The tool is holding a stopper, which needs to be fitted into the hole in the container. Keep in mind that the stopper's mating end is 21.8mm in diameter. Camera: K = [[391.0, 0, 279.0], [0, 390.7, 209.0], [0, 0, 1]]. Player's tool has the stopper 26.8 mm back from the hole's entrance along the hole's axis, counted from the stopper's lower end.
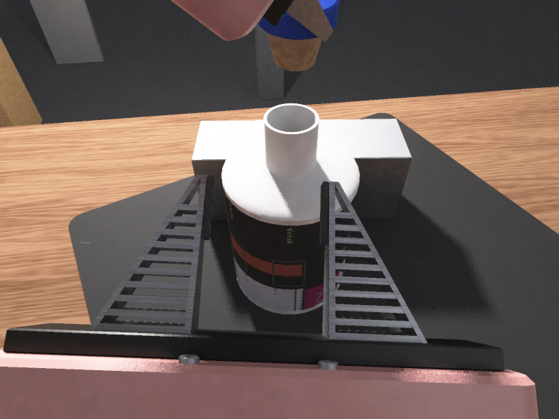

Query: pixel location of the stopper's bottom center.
(294, 60)
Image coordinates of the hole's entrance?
(291, 118)
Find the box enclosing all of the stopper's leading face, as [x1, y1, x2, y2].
[274, 50, 314, 71]
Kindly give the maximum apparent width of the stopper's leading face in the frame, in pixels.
41 px
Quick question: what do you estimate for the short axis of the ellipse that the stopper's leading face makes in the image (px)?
21 px
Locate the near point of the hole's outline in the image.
(291, 132)
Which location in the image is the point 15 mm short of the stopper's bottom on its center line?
(296, 23)
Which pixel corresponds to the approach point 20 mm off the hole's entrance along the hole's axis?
(292, 76)
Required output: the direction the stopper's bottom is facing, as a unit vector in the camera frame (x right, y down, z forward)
[-0.02, 0.65, 0.76]
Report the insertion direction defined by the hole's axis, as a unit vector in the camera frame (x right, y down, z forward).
[0.01, 0.70, 0.71]
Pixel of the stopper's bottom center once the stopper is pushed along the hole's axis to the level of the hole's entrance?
(293, 117)
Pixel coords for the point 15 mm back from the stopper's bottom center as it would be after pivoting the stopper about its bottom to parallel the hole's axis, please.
(295, 22)
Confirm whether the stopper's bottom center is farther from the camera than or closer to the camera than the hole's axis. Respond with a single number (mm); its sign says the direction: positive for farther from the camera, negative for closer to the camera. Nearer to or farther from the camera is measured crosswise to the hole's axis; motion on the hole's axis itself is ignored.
0.7
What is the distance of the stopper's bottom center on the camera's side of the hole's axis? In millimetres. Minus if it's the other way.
-0.7
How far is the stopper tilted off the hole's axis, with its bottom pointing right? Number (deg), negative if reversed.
-2
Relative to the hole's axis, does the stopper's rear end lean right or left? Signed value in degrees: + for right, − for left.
2
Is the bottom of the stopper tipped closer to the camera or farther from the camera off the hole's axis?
farther
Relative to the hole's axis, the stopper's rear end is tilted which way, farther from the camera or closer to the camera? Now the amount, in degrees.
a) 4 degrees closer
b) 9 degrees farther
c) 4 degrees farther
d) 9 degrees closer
a
